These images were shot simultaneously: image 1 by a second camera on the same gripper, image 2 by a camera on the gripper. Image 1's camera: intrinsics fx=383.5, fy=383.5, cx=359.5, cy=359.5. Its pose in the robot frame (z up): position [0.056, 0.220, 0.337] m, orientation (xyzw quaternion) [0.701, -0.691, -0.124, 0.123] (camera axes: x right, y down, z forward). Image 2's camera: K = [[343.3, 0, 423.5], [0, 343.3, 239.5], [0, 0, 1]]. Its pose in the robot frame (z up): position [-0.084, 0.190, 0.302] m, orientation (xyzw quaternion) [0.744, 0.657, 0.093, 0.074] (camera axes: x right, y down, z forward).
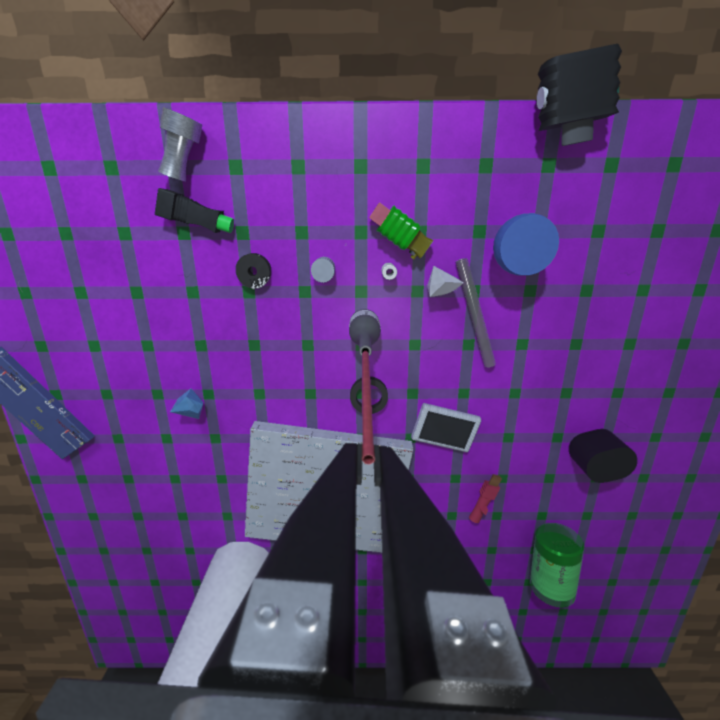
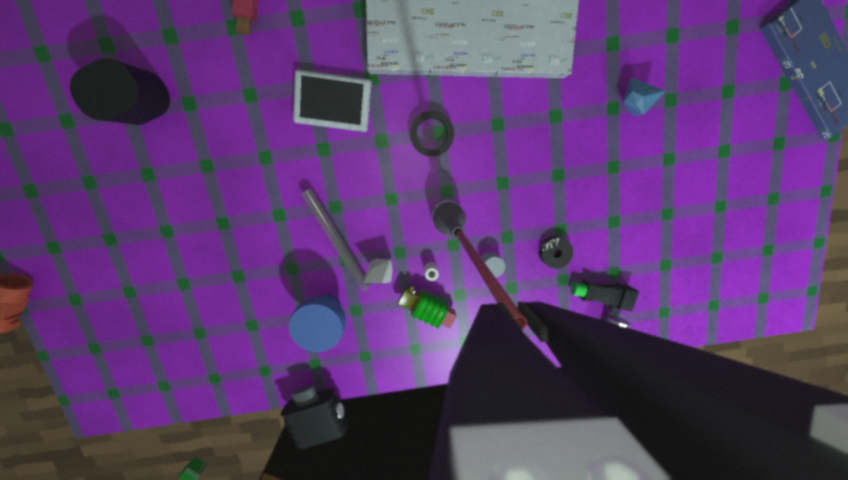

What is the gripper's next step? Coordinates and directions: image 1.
It's lined up and straight, so slide it straight in.
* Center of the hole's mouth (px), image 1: (365, 351)
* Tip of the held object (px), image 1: (365, 354)
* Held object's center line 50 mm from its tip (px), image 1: (366, 383)
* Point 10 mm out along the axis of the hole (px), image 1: (365, 356)
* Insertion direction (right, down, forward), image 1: [0.00, -0.34, 0.94]
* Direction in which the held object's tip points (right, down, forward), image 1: [0.00, -0.34, 0.94]
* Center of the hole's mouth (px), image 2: (458, 232)
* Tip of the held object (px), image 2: (459, 234)
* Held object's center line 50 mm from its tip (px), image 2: (473, 255)
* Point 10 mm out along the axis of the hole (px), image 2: (460, 236)
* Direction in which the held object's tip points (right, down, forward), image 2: [-0.04, -0.23, 0.97]
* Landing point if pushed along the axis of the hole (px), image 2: (458, 232)
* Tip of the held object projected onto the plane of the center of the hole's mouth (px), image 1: (365, 351)
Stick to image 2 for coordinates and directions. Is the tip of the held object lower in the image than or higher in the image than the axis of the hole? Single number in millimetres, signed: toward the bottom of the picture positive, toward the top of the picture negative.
-0.4
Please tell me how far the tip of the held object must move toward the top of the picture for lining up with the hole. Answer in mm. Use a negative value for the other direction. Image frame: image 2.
-0.4
